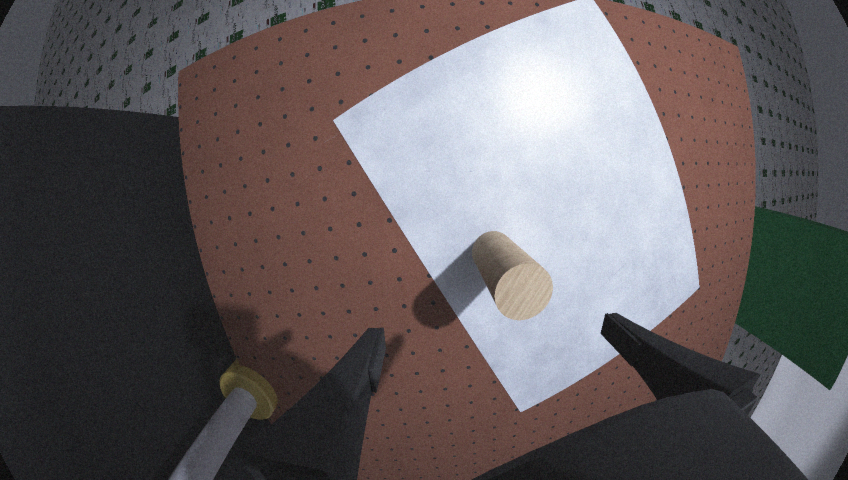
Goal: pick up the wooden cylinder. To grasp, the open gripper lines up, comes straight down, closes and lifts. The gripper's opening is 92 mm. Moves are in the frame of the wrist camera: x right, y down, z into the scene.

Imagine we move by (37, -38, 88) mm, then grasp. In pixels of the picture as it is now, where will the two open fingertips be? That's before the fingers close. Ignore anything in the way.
(456, 239) and (579, 236)

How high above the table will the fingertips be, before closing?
84 mm

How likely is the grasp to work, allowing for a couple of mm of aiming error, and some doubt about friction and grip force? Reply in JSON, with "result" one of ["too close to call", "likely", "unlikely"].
{"result": "unlikely"}
